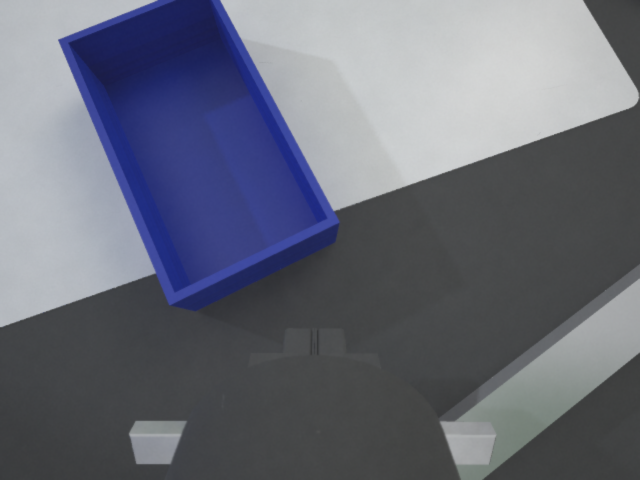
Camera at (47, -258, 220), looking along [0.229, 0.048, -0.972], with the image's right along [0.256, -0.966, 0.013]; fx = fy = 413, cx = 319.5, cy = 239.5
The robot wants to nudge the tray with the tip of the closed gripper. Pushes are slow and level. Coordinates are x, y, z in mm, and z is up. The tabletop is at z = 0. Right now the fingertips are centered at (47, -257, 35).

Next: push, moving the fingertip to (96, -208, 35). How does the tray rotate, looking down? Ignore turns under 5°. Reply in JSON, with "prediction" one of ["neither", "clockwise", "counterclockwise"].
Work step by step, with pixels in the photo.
The push goes from (314, 339) to (240, 208).
In the photo, it goes mostly up.
The center of mass is at (205, 150). Projected to the push's height, it's at (194, 131).
The push's line passes through the center of mass.
Pushing up, through the center of mass, slides it with almost no turn.
Answer: {"prediction": "neither"}

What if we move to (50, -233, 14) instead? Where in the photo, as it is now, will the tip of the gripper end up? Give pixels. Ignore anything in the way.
(267, 319)
